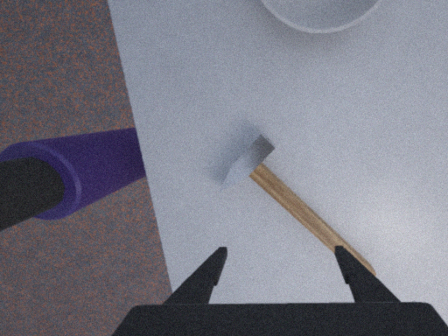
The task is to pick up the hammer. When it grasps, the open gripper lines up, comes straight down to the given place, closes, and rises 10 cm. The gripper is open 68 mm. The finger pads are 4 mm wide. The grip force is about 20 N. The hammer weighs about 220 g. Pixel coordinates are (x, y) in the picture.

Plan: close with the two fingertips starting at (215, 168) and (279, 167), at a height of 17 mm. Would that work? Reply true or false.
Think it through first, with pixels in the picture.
Way in: clear.
The fingers overlap it by 3 mm from their tips.
Width at the pads: 30 mm
Once gripped, the pads press on it about 10° from head-on.
Weight: about 220 g
Center of mass: (259, 170), 17 mm horizontally from the middle of where it's gripped
The pads can hold that.
Answer: true
